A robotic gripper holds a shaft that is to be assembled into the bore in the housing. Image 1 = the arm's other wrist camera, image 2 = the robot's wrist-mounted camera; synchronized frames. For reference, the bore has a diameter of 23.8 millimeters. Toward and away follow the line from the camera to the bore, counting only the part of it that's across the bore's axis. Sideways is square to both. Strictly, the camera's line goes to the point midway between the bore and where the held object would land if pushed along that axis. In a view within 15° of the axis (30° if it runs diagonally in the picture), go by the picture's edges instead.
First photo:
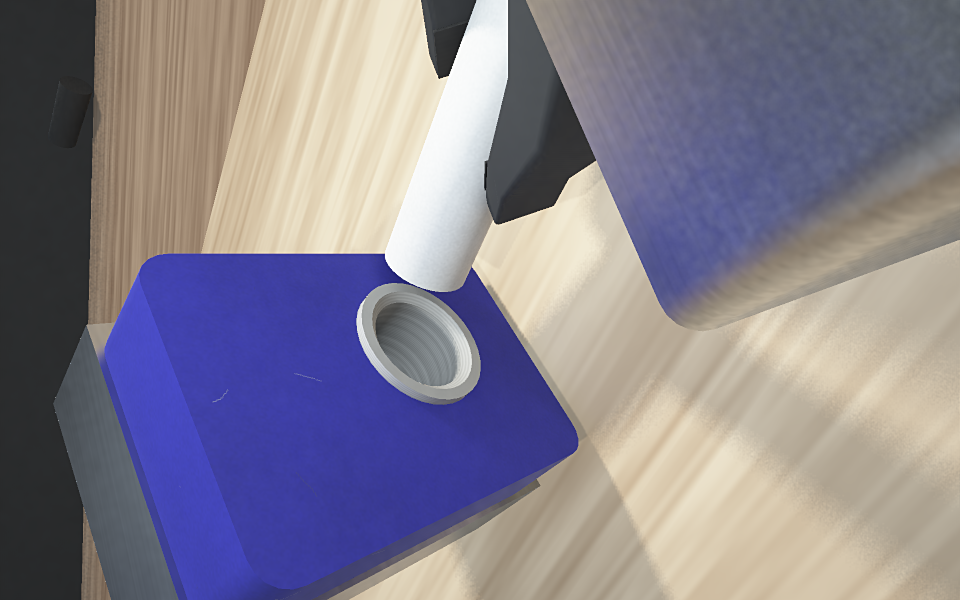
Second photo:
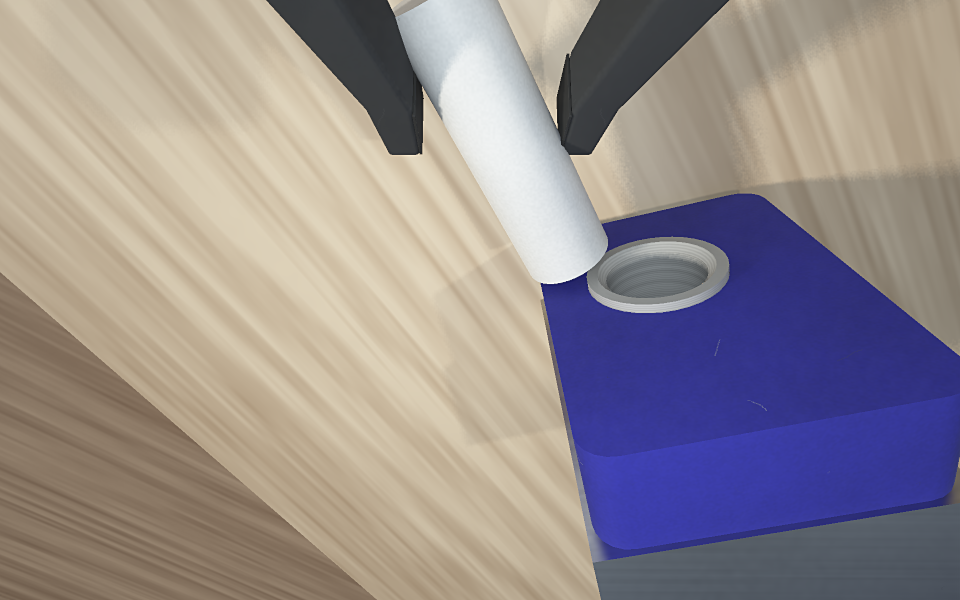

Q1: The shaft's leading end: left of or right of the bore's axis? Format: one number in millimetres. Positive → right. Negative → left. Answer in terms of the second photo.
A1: -20.5

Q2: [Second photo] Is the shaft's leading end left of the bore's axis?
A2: yes

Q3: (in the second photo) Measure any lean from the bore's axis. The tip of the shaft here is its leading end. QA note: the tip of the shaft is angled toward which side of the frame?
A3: Right

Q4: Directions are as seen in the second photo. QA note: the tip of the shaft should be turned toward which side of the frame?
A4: Left

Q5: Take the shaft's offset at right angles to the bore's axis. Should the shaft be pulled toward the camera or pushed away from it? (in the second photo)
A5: pulled

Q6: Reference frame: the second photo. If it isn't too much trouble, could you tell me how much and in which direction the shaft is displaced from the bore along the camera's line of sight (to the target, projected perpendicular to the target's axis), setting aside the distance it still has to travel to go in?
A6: 8.3 mm away from the camera

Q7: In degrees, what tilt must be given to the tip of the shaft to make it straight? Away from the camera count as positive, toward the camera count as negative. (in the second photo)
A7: -9°

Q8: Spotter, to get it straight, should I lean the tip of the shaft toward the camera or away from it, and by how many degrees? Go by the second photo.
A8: Toward the camera, 9°
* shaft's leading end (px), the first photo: (425, 265)
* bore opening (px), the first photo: (424, 338)
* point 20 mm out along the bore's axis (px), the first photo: (474, 285)
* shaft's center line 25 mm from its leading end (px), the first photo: (460, 180)
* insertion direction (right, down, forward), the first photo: [-0.59, 0.60, 0.54]
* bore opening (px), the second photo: (655, 267)
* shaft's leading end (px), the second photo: (567, 254)
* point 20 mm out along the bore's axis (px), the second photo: (646, 190)
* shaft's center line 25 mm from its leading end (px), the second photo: (526, 175)
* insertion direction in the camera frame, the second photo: [0.24, 0.85, 0.48]
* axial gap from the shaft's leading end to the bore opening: 3.1 mm
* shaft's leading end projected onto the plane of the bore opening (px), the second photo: (569, 265)
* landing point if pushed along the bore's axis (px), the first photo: (419, 272)

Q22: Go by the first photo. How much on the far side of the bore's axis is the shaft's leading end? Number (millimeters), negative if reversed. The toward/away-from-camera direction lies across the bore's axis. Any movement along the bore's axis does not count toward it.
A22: 18.8

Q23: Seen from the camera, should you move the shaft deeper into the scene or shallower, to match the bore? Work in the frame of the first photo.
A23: Shallower
